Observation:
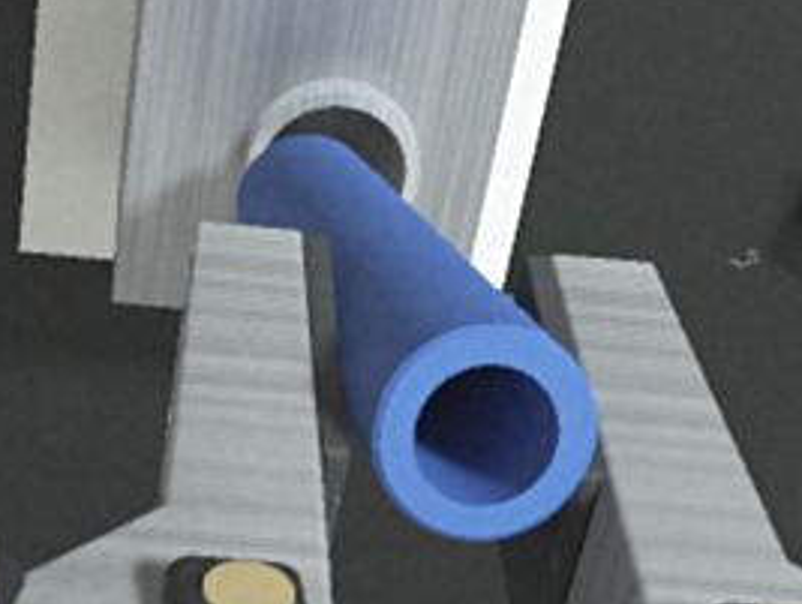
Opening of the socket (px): (332, 175)
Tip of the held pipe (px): (305, 205)
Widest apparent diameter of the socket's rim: 149 px
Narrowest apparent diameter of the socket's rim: 134 px
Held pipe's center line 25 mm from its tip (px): (348, 260)
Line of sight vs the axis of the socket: 25°
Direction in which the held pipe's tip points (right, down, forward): [-0.03, -0.34, 0.94]
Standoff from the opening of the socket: 10.0 mm
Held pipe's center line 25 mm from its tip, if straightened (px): (321, 343)
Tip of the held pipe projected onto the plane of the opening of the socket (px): (299, 158)
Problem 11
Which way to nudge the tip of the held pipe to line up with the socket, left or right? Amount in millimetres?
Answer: Right, 2.9 mm
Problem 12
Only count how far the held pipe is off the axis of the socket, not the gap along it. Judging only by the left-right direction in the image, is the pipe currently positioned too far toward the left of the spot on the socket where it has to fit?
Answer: Yes
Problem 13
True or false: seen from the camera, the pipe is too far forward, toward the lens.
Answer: True
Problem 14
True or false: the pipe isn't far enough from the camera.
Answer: True
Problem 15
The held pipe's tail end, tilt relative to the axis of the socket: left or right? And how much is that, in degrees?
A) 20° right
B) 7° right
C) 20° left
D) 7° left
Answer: B
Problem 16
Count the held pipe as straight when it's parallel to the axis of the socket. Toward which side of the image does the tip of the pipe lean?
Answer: Left
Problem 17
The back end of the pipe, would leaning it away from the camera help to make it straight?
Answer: Yes
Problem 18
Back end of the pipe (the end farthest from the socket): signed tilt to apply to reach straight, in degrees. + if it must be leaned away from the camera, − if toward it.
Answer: 15°
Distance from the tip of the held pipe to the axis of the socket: 3.6 mm
